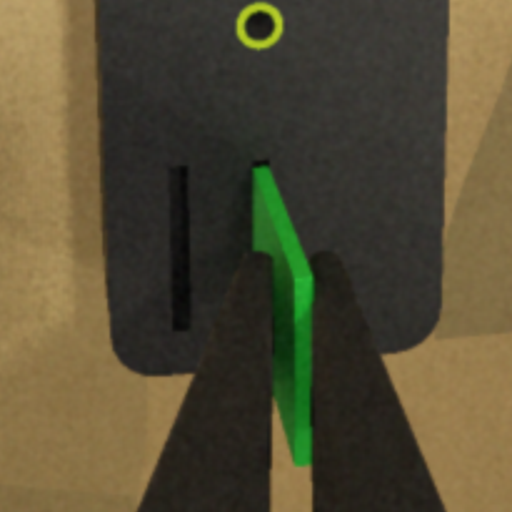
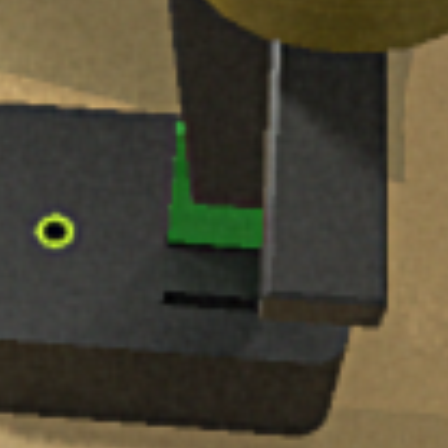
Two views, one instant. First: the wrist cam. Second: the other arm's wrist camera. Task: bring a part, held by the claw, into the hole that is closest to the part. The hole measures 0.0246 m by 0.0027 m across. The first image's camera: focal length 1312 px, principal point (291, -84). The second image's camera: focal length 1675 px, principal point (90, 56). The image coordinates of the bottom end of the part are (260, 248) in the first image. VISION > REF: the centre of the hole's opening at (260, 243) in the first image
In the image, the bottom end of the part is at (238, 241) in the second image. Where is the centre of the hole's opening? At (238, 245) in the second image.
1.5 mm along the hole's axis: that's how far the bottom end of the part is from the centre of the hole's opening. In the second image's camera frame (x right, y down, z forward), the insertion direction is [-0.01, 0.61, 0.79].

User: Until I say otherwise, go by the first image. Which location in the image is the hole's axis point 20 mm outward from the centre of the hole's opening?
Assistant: (285, 314)
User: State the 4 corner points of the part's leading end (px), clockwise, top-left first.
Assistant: (252, 167), (267, 166), (268, 326), (253, 328)
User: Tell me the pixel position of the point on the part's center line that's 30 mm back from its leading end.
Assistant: (300, 365)
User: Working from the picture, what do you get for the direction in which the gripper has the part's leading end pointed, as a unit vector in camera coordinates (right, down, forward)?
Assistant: [-0.18, -0.21, 0.96]
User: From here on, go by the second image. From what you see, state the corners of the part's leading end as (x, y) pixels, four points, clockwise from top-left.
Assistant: (168, 231), (309, 242), (309, 252), (168, 241)
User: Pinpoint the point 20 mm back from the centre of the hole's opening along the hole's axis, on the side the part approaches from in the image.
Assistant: (247, 179)
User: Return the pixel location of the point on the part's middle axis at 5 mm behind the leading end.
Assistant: (241, 226)
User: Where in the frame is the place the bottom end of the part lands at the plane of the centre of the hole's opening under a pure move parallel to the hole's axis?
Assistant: (238, 246)
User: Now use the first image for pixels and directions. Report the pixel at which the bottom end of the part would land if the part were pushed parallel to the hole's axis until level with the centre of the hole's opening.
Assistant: (259, 243)
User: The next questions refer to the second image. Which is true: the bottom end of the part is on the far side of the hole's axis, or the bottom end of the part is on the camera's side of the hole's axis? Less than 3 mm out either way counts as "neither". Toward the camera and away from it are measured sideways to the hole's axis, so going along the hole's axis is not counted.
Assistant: neither
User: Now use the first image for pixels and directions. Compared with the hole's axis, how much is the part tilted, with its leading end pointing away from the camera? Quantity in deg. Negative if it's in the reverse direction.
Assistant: 0
